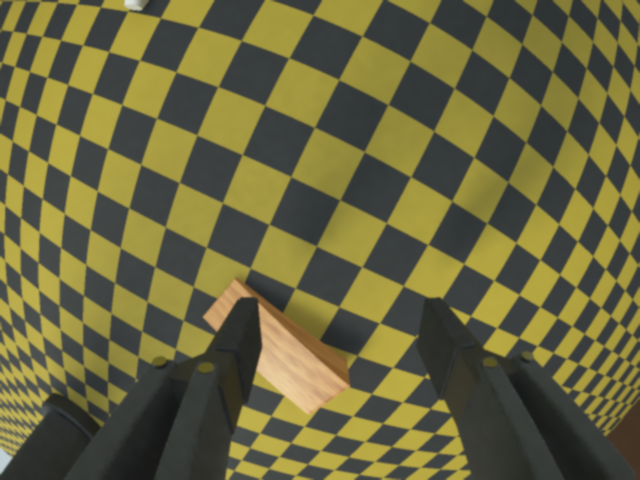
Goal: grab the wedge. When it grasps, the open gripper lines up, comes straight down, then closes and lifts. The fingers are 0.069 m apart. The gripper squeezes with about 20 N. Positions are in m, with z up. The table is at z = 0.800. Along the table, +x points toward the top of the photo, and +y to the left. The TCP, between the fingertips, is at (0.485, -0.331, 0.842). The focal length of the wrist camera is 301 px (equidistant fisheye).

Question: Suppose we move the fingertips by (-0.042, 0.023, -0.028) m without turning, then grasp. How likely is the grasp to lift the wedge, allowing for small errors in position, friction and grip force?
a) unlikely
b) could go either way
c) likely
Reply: a

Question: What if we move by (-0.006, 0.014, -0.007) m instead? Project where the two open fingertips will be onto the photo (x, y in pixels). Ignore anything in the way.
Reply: (235, 324) and (384, 327)

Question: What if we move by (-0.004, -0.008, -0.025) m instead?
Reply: (285, 305) and (419, 304)

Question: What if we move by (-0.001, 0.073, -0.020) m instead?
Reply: (141, 296) and (261, 304)

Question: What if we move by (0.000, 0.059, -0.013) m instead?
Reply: (155, 302) and (287, 310)

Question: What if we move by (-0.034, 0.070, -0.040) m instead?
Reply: (171, 328) and (275, 337)
